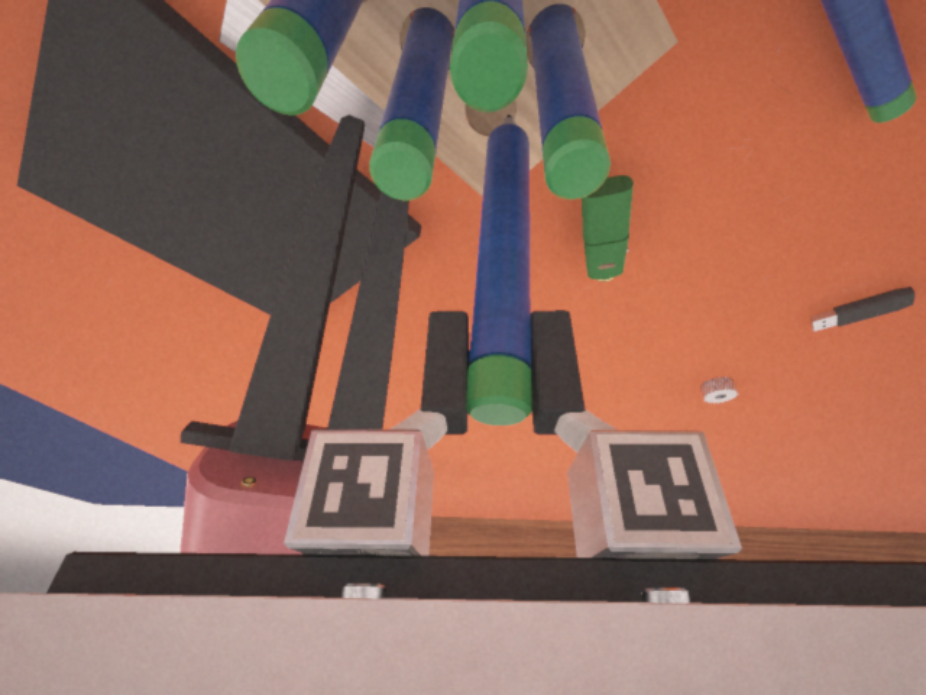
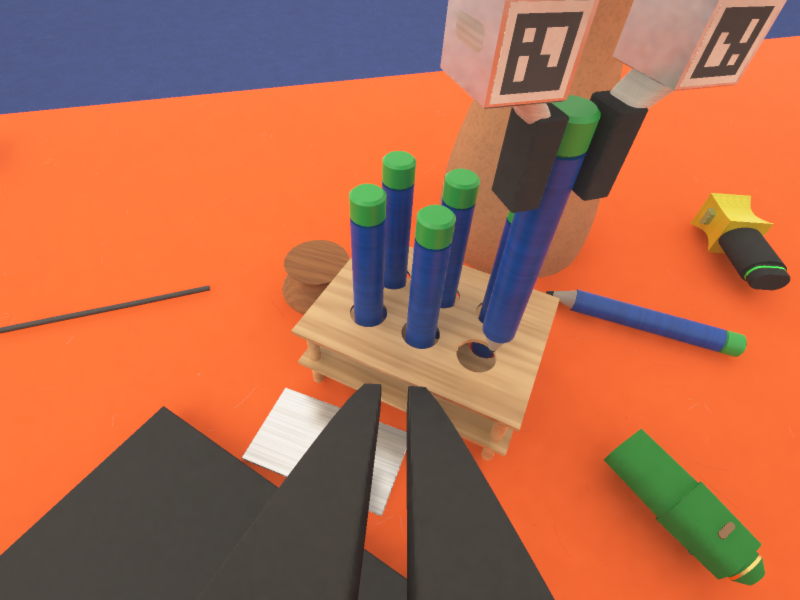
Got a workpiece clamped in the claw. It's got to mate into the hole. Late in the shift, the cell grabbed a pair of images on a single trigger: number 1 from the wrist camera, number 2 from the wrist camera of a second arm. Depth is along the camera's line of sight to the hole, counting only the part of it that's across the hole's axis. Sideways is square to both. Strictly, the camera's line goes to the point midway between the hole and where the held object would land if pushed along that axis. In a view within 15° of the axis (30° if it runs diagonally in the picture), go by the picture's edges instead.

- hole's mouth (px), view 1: [490, 110]
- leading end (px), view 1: [509, 116]
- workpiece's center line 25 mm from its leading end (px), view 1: [507, 167]
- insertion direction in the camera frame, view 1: [0.04, -0.85, 0.52]
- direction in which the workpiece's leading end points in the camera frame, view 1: [0.07, -0.86, 0.50]
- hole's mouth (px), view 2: [476, 355]
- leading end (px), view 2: [491, 352]
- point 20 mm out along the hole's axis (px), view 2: [486, 322]
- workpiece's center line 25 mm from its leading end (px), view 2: [504, 312]
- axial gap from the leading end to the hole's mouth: 1.2 mm
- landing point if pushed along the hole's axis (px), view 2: [490, 354]
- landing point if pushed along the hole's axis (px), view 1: [509, 114]

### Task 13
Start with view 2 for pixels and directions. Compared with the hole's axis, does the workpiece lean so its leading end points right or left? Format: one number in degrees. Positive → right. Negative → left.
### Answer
0

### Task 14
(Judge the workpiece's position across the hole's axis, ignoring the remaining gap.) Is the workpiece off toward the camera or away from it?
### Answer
away

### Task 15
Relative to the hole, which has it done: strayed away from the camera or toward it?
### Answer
away

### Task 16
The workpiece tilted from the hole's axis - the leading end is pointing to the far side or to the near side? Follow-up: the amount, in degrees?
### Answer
far side, 2 deg

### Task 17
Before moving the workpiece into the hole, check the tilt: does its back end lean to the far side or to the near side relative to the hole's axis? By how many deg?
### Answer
near side, 2 deg
